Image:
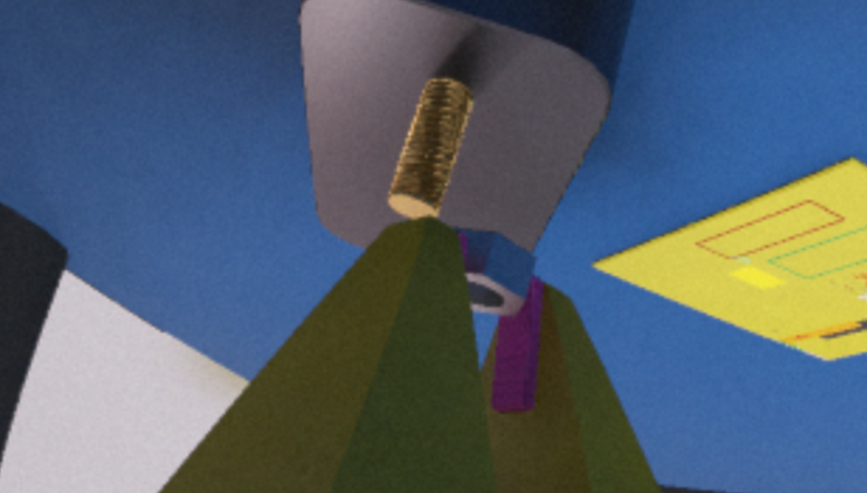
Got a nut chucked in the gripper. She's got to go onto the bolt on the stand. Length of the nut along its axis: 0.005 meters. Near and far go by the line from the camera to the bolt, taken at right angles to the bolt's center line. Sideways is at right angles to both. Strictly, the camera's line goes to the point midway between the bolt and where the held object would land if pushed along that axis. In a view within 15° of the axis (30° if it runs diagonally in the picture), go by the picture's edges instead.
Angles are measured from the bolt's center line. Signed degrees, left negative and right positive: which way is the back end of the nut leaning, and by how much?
-3°
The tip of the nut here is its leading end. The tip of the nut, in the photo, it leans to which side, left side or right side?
right
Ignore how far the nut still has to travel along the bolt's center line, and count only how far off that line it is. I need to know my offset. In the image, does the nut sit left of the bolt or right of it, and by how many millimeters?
Right of it, 9 mm
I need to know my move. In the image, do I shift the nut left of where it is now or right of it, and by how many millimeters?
Left of it, 9 mm
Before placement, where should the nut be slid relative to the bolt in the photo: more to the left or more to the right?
It should be slid more to the left.
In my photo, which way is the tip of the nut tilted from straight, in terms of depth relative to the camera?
Away from the camera
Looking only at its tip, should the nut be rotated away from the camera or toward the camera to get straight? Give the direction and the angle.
Toward the camera, 3°
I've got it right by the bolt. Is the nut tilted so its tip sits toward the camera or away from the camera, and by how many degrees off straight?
Tip away from the camera, 3°
